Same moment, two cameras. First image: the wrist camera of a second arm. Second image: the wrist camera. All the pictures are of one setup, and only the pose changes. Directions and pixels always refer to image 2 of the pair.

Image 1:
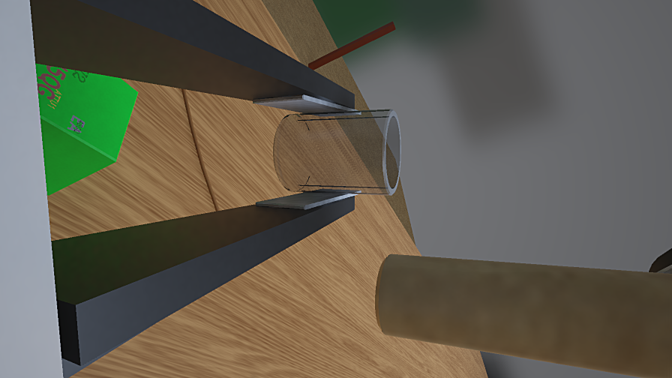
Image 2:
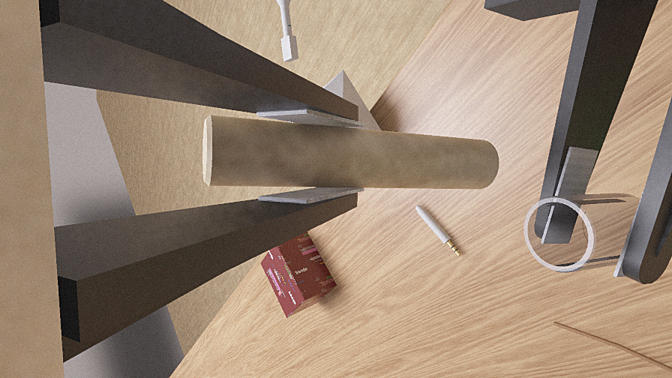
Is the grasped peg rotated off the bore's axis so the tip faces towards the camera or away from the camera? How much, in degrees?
3° away

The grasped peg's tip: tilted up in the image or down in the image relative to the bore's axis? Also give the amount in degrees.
2° down
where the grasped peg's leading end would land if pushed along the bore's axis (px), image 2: [483, 164]

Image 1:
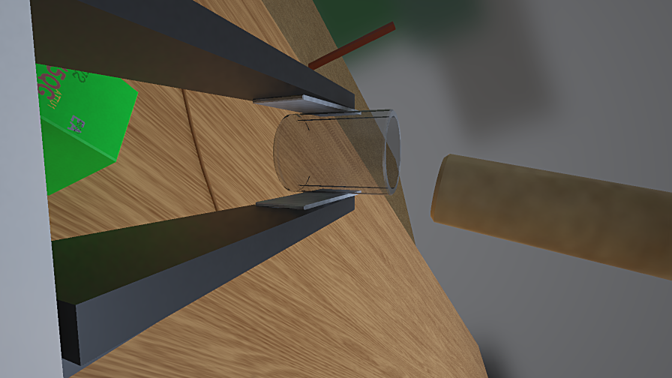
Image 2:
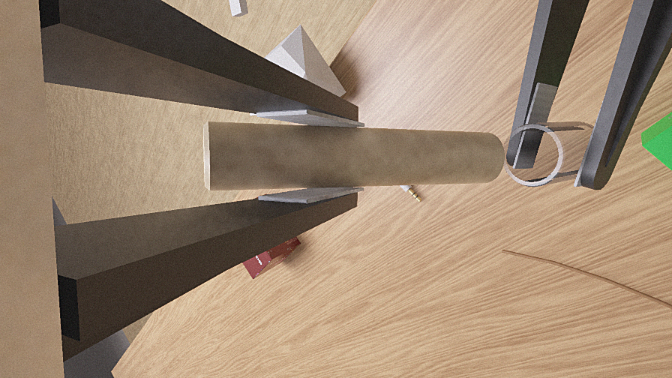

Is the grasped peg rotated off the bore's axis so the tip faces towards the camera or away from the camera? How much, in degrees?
9° towards

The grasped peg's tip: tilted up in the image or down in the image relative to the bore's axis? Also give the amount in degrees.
5° down
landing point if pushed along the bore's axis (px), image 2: [505, 155]

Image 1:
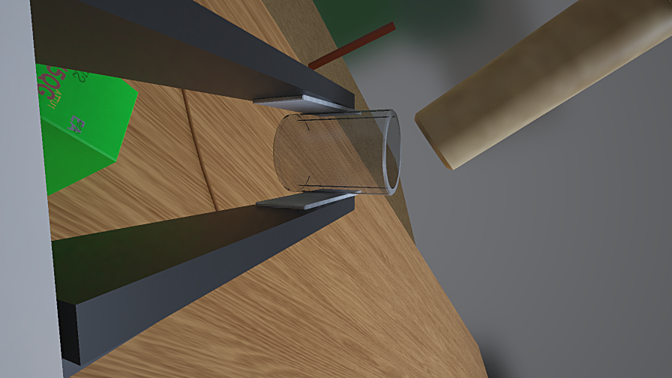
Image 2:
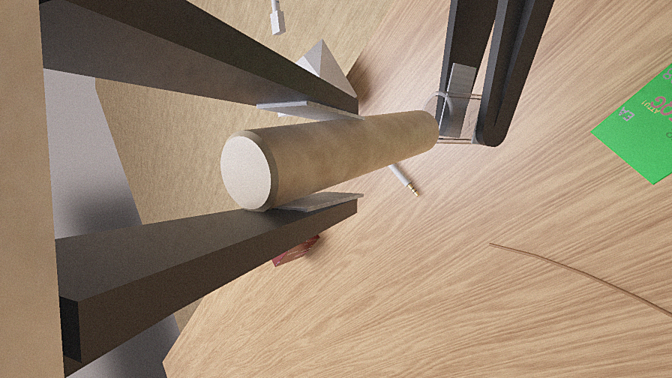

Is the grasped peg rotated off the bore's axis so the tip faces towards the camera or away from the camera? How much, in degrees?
34° away

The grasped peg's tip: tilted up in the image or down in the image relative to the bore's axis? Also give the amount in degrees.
5° up
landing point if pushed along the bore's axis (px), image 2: [436, 132]

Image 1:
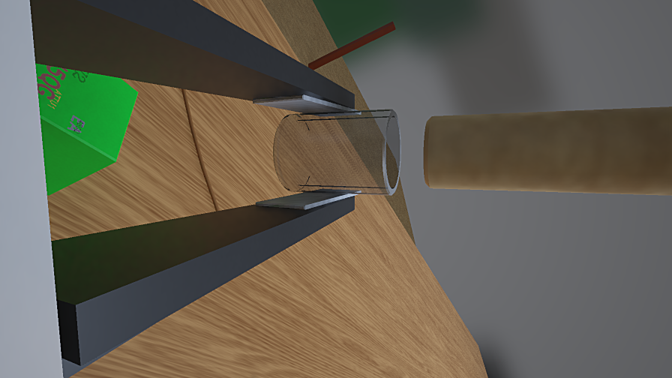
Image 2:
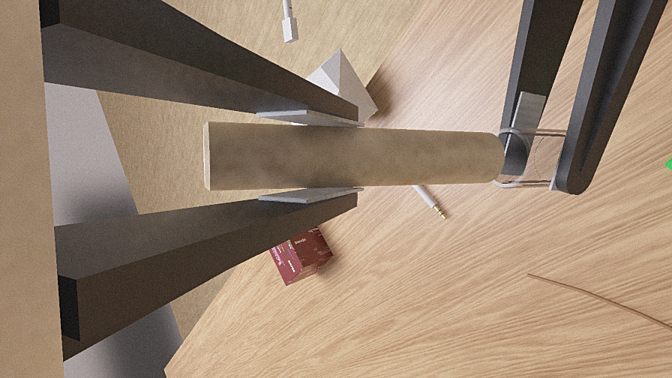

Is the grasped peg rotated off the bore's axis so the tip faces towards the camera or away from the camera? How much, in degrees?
0°

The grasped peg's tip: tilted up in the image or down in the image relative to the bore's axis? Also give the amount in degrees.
0°
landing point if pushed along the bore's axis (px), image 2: [504, 158]

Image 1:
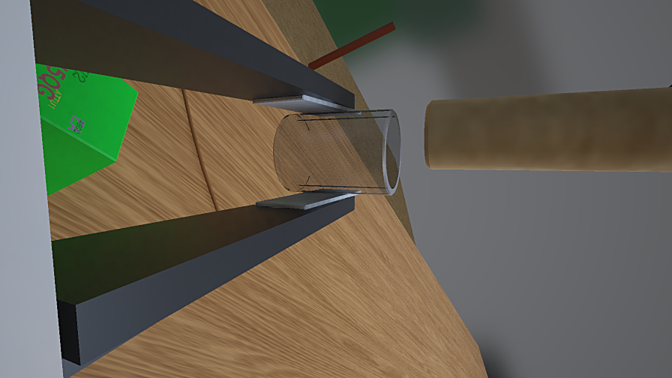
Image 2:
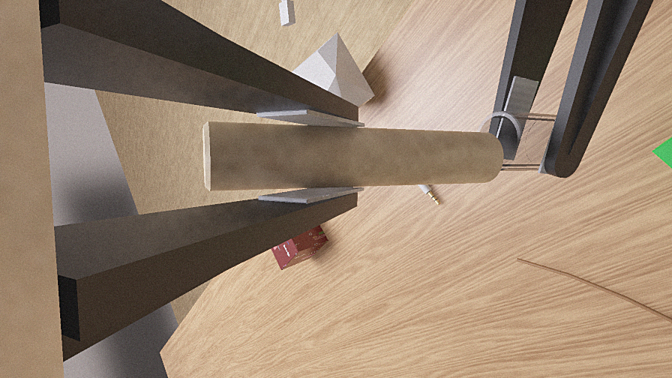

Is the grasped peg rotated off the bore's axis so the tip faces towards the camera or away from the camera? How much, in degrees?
0°

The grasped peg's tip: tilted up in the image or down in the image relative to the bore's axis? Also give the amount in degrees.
0°
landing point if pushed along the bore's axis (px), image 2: [502, 157]

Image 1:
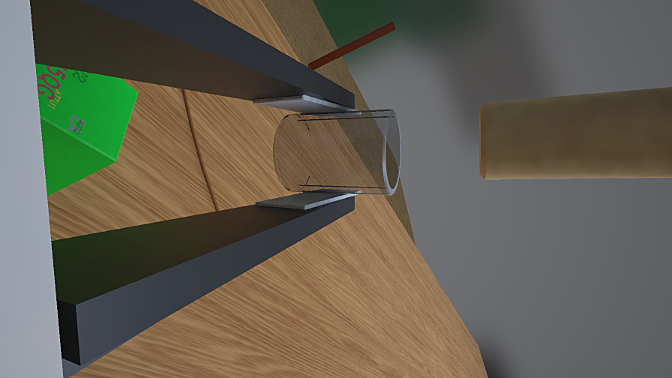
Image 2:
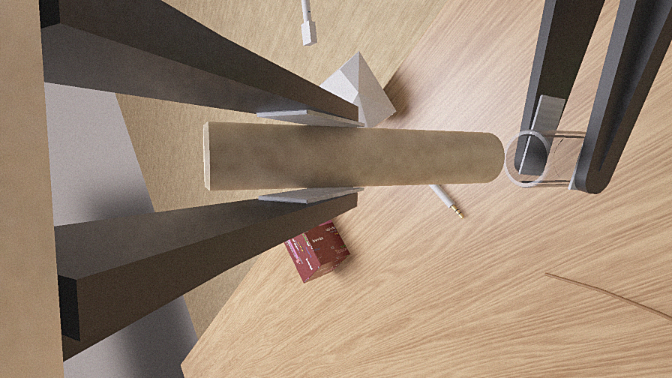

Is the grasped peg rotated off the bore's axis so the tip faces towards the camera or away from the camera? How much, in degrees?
2° away

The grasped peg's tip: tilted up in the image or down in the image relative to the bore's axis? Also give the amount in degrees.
0°
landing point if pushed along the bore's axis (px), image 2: [530, 158]
